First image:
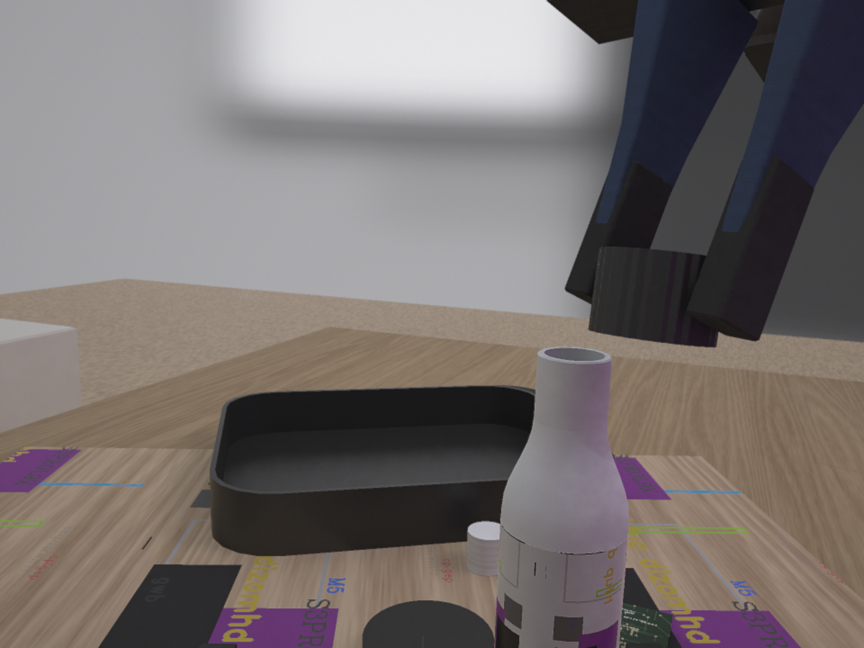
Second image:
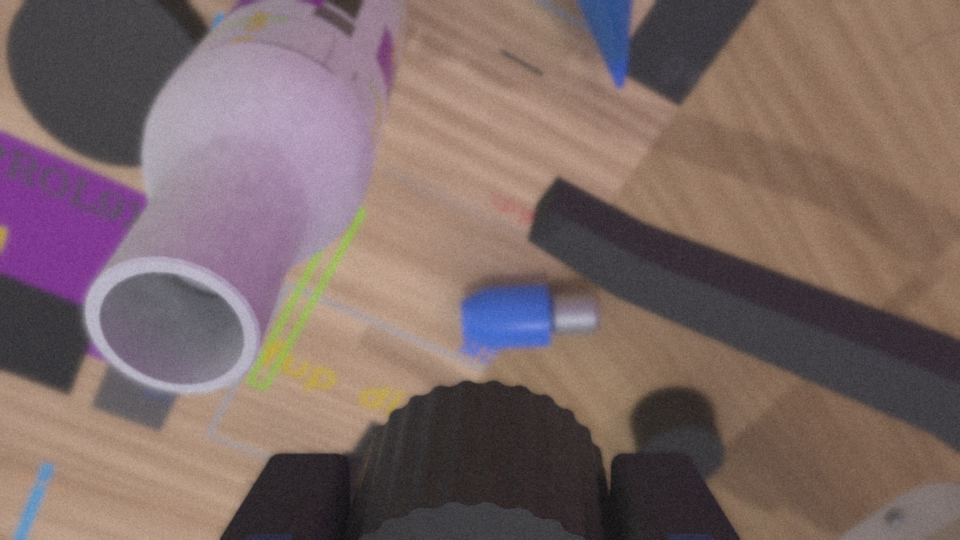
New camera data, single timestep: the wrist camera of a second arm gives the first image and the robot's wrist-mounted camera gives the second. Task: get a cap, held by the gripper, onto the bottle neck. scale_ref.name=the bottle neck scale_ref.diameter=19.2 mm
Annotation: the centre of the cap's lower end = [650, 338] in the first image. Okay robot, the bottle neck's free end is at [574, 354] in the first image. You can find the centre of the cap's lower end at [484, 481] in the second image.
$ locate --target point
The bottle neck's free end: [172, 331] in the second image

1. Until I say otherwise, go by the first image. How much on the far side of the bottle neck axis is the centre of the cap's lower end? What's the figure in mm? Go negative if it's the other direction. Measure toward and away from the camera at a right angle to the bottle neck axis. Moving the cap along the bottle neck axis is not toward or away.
-32.2
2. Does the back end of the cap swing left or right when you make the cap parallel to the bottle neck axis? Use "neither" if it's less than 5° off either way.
neither
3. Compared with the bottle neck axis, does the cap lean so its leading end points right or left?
Left
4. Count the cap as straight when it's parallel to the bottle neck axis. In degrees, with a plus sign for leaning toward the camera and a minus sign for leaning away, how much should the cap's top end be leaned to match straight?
+7.3°
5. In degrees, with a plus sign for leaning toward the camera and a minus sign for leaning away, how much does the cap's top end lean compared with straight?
-7.3°
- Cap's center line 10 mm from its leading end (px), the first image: [657, 290]
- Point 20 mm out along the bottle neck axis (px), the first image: [579, 278]
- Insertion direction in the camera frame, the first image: [-0.03, 0.98, 0.18]
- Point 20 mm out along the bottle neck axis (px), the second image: [103, 466]
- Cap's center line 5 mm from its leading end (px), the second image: [482, 514]
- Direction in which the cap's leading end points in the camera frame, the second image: [0.04, -0.44, 0.90]
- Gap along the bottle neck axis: 11.6 mm
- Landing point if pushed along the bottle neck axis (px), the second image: [483, 406]
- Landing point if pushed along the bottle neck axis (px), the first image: [646, 391]
